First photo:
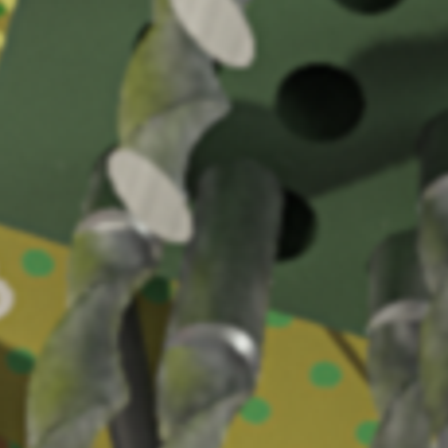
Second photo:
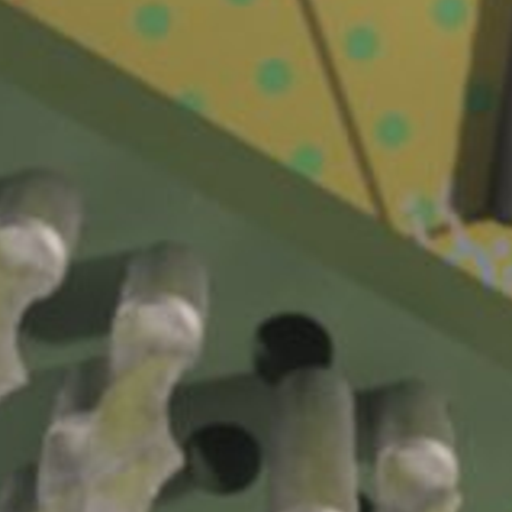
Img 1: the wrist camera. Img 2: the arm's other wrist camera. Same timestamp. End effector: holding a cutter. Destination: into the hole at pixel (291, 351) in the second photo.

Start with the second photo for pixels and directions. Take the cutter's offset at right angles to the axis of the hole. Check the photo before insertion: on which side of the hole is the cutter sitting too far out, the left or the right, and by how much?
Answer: The right, 2.3 mm

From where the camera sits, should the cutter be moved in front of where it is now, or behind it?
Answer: in front

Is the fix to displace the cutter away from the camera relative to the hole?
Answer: No

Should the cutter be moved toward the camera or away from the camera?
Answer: toward the camera
